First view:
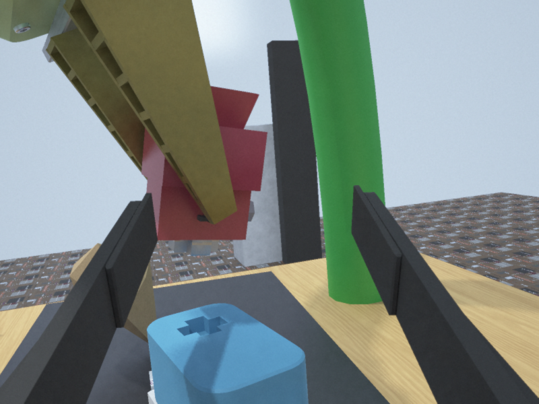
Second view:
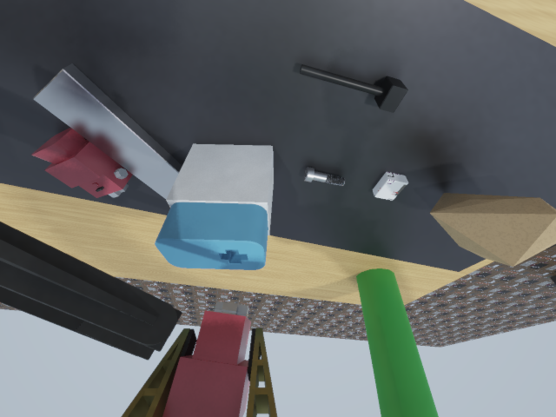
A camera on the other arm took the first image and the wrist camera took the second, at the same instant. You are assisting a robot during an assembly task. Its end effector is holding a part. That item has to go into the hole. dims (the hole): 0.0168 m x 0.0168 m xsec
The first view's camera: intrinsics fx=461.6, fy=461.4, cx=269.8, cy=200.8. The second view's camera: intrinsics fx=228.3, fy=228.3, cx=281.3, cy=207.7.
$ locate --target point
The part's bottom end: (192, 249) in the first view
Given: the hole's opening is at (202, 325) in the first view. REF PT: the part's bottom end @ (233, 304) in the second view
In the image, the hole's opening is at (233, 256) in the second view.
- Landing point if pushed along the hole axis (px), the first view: (200, 321)

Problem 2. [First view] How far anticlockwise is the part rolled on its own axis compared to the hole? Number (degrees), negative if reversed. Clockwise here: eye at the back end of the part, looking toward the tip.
-2
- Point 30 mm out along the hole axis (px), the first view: (194, 244)
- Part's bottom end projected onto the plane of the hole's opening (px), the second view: (240, 257)
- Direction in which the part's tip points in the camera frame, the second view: [0.12, -0.85, 0.51]

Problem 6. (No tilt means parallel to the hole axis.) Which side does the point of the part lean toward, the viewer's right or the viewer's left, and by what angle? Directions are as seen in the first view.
The viewer's left, 11°

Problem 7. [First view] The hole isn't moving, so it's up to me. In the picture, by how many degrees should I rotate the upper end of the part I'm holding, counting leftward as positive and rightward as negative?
11°
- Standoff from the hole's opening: 27.3 mm
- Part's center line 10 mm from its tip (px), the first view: (195, 222)

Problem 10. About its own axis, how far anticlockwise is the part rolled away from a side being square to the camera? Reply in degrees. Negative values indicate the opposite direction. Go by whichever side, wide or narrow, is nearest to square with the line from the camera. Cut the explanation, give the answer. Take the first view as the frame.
+20

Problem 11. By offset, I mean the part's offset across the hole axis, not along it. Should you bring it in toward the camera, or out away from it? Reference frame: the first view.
In toward the camera

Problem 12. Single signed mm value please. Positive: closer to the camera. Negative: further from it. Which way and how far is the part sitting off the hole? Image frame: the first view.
-4.3
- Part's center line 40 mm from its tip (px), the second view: (212, 401)
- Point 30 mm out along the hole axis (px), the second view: (224, 308)
